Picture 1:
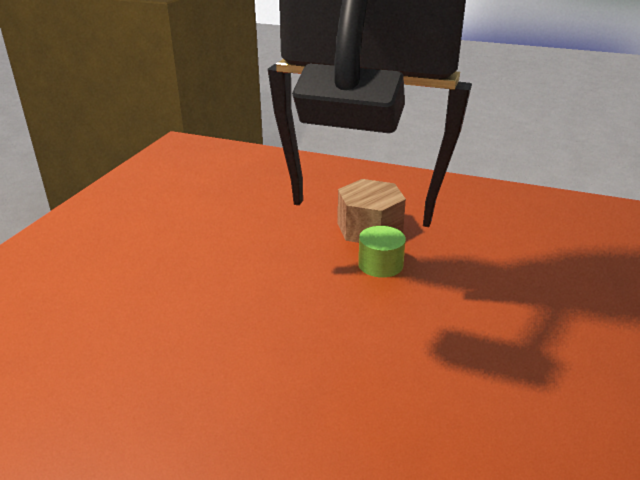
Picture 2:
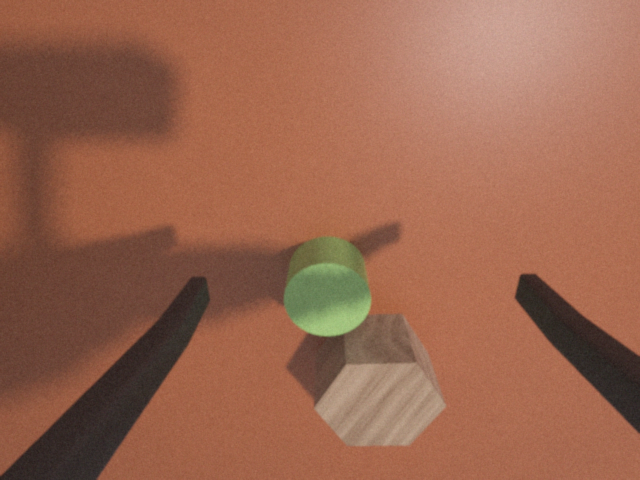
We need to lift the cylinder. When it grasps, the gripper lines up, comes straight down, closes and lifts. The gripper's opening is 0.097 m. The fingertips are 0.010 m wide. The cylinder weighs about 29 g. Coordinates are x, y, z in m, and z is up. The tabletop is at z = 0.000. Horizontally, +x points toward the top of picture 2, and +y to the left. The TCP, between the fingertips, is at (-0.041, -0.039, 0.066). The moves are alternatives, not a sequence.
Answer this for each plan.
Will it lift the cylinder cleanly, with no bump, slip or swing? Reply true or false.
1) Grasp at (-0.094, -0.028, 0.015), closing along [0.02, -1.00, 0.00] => false
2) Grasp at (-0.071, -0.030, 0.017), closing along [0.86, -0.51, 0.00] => true
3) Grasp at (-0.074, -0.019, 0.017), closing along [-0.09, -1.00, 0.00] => true
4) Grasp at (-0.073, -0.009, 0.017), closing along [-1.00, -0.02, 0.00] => false
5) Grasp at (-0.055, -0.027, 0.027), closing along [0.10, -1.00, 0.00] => false
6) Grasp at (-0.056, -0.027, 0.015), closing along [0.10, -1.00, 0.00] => false
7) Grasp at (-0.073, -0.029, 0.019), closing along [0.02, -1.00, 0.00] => true
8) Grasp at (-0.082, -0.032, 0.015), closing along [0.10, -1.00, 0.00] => true
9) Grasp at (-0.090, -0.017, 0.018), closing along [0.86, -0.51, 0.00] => true
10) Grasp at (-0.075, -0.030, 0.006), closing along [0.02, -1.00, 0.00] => true
